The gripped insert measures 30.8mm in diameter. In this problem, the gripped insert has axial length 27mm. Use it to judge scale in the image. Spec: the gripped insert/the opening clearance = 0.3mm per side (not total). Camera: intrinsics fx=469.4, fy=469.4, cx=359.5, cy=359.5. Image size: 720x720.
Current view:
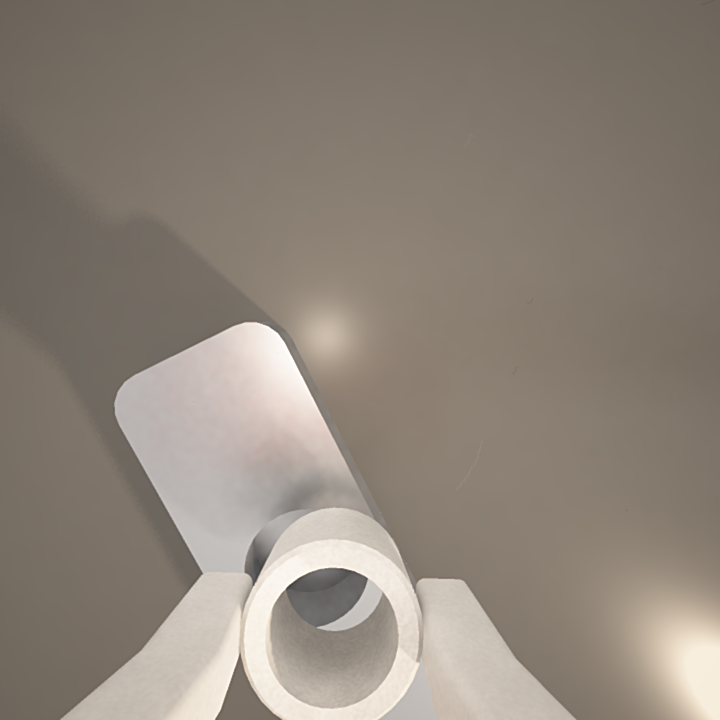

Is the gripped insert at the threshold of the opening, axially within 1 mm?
no
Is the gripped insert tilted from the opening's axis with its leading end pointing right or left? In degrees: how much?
2 degrees right
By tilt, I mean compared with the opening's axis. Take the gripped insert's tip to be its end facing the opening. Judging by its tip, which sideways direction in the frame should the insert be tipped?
Left
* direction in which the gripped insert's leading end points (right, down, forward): [-0.04, 0.11, 0.99]
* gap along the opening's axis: 13.5 mm
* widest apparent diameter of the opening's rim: 125 px
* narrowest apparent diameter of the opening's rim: 118 px
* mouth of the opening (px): (307, 569)
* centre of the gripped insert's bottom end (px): (335, 578)
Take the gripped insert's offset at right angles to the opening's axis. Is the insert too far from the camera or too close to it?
Too close to the camera, by 5.3 mm.
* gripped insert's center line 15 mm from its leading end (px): (333, 606)
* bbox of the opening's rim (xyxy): [244, 509, 369, 627]
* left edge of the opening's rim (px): (244, 569)
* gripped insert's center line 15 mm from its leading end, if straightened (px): (336, 621)
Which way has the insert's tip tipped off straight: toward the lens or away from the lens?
Away from the lens, by 11°.
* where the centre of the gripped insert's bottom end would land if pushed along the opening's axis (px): (334, 549)
